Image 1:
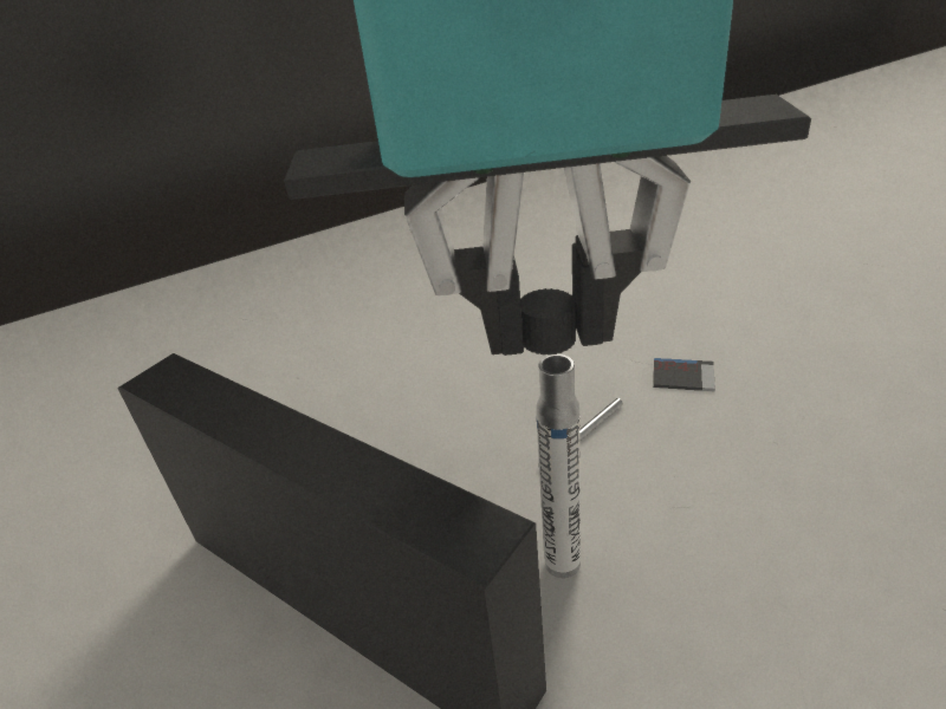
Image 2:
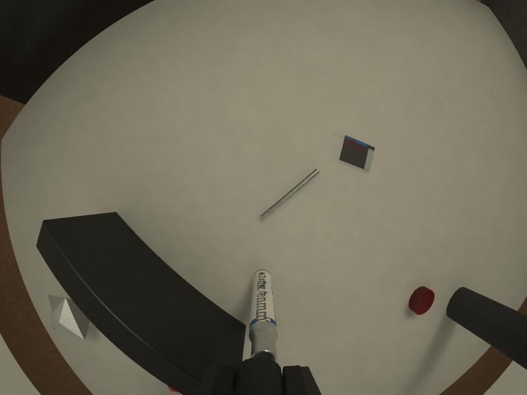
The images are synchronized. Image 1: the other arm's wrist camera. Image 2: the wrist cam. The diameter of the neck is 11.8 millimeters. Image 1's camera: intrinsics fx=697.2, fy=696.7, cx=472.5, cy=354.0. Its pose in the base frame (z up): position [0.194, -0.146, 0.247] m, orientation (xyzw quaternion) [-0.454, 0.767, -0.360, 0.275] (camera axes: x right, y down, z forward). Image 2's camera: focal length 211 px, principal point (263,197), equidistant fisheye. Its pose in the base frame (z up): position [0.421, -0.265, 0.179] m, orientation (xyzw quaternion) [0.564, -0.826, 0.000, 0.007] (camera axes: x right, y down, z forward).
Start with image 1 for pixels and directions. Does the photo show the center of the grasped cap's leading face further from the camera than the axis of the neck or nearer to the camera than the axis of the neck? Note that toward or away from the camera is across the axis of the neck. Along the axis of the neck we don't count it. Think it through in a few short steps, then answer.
Image 1: leading end at (547,339), neck at (556,364)
Image 2: leading end at (258,371), neck at (264,359)
Let g be the gap along the axis, d the offset away from image 1's camera, and s the offset to the right in image 1
s ≈ -2.5 mm
In image 1 it looks 8.3 mm out along the axis: 0.79 g + 0.61 d = 8.3
In image 2 it looks 5.5 mm out along the axis: 0.7 g - 0.7 d + 0.12 s = 5.5
Solving: g = 9.5 mm, d = 1.3 mm
So: further
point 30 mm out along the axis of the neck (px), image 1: (554,286)
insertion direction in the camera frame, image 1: [0.09, 0.80, 0.59]
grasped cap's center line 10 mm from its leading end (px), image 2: (259,389)
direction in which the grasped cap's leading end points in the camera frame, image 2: [-0.03, 0.01, 1.00]
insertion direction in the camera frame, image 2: [-0.01, -0.01, 1.00]
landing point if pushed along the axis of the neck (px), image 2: (258,357)
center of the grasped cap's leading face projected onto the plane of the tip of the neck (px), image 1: (548,362)
